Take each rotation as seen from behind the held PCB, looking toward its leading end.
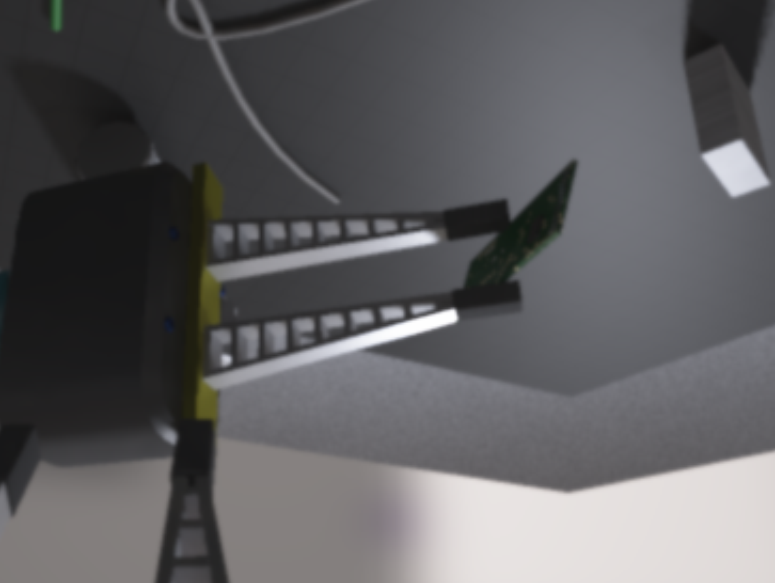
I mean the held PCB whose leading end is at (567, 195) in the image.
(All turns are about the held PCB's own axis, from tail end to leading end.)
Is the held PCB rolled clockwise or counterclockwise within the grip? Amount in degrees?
counterclockwise, 19°

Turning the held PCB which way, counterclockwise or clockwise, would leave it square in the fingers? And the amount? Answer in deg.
clockwise, 19°
